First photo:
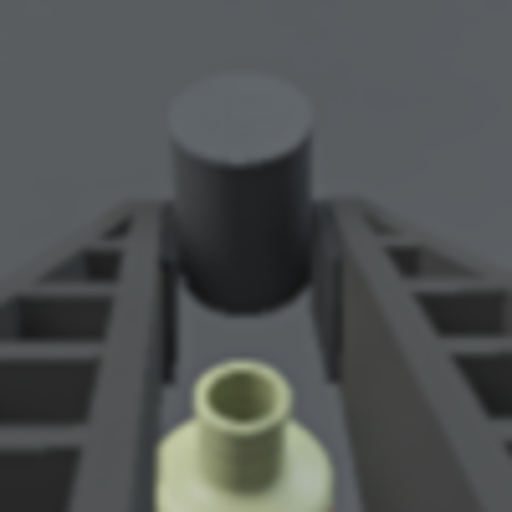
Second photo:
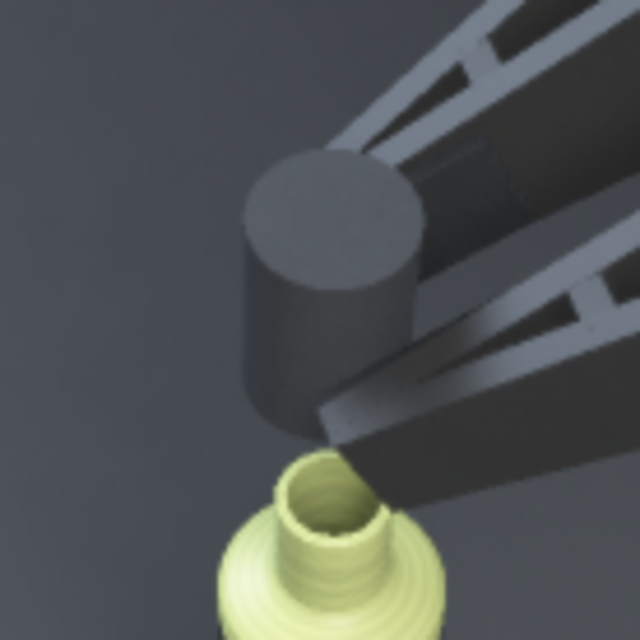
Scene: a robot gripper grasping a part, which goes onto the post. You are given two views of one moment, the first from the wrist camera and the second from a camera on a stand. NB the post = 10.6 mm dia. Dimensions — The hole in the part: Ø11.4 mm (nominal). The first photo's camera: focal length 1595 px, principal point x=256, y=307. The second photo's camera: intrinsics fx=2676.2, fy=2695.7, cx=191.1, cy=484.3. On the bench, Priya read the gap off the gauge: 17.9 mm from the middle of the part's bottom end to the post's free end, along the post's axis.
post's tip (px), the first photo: x=242, y=396
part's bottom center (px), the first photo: x=246, y=273
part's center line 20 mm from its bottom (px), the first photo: x=240, y=123
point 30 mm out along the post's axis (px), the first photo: x=246, y=191
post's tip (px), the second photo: x=334, y=496
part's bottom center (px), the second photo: x=324, y=374
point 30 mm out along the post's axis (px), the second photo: x=340, y=280
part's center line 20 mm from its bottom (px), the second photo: x=333, y=224
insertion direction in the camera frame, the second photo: [0.03, 0.58, 0.81]
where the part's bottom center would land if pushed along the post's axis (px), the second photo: x=321, y=497
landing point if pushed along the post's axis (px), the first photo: x=244, y=388
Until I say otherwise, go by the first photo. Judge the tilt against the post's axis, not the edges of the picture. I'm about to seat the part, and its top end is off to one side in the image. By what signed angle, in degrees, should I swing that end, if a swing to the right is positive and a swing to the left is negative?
2°
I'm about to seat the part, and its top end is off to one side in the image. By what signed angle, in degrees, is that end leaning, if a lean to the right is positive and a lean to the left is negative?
-2°
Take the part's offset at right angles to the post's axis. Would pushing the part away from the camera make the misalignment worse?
Yes
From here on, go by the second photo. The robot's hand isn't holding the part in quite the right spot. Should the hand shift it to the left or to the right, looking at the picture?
It should shift it to the right.
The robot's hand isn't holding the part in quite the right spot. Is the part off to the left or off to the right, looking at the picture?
It's off to the left.
